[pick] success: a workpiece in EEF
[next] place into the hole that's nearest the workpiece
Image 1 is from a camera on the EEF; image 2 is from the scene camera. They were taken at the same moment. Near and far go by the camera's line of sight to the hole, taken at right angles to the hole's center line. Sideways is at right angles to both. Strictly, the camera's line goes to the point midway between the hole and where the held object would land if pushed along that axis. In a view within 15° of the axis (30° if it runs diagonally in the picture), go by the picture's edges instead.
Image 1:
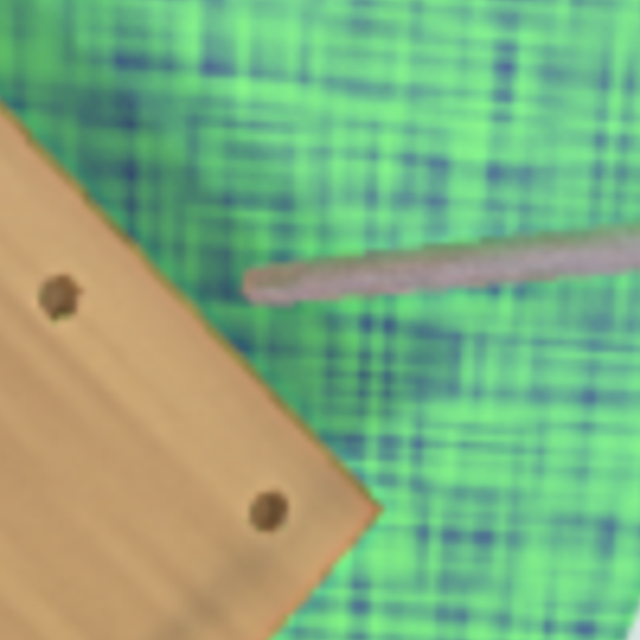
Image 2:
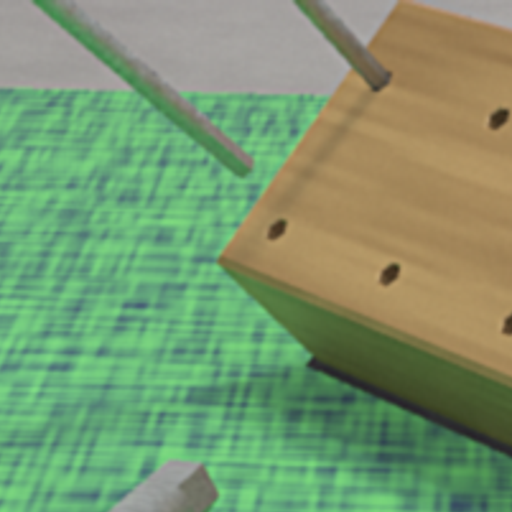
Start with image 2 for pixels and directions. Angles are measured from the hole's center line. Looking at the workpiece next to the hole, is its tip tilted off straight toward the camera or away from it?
Its tip is tilted off away from the camera.
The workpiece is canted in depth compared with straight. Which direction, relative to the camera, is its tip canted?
Away from the camera
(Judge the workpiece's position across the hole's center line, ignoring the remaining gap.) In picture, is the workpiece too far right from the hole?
No
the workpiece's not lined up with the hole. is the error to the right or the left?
to the left
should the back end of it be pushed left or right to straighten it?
right
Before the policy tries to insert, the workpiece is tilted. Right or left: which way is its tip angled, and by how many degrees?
Right, 3.5 degrees
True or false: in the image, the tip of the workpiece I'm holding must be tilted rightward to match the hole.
False
